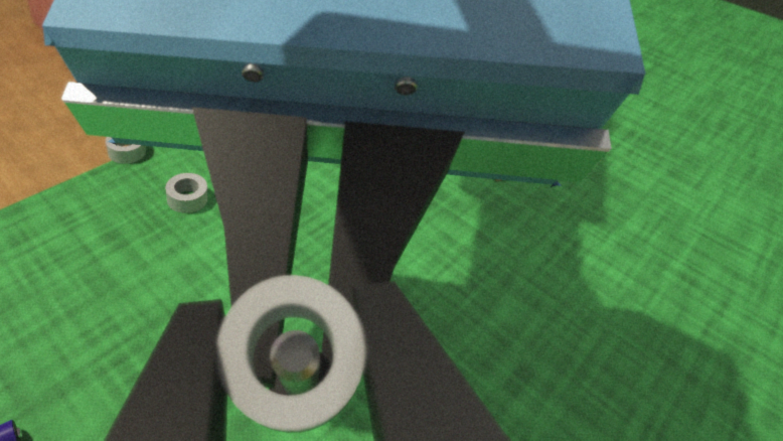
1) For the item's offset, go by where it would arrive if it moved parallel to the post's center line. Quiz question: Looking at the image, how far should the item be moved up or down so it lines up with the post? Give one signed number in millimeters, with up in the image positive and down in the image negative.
+1.8 mm

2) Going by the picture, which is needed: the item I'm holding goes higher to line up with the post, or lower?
higher

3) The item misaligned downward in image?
Yes
